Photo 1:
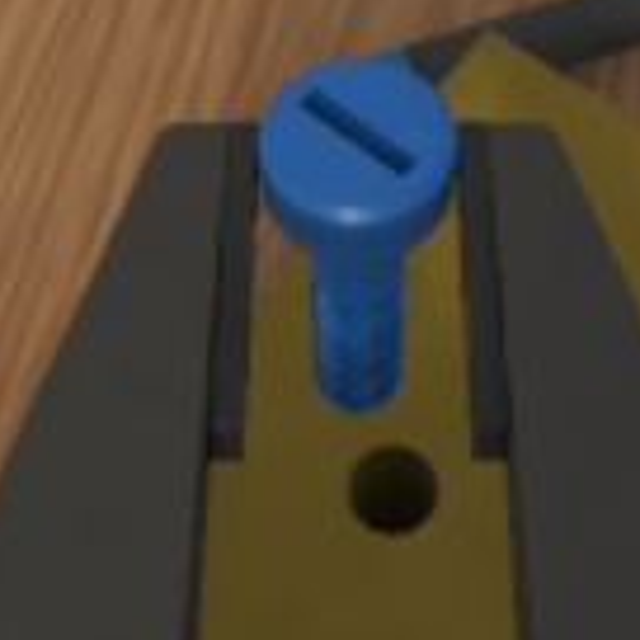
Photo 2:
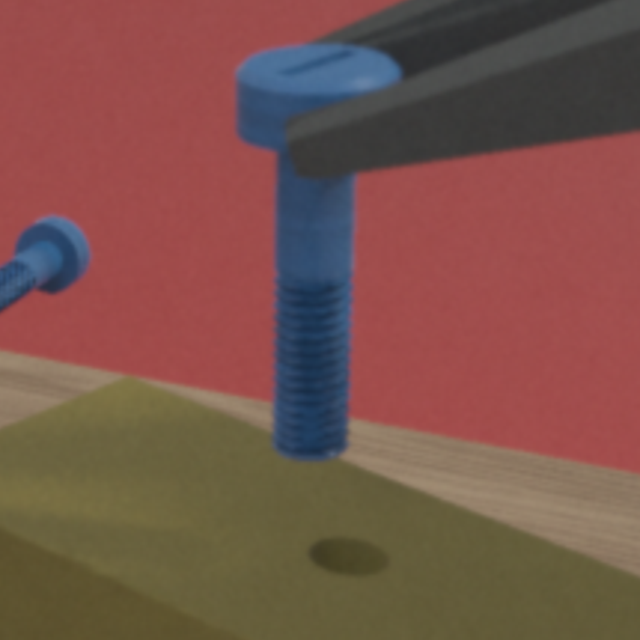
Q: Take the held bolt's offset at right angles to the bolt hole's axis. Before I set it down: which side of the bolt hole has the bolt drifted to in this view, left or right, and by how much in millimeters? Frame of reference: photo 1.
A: Left, 3.2 millimeters
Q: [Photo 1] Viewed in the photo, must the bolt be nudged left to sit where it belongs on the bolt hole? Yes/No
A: No
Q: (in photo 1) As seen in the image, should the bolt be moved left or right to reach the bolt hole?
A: Right
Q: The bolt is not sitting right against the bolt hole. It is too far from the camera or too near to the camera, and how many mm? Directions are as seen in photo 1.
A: Too far from the camera, by 5.8 mm.
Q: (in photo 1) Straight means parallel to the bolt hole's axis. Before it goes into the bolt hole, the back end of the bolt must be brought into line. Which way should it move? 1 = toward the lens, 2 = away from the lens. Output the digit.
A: 1
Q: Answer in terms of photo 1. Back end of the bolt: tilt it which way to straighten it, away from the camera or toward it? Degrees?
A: Toward the camera, 6°
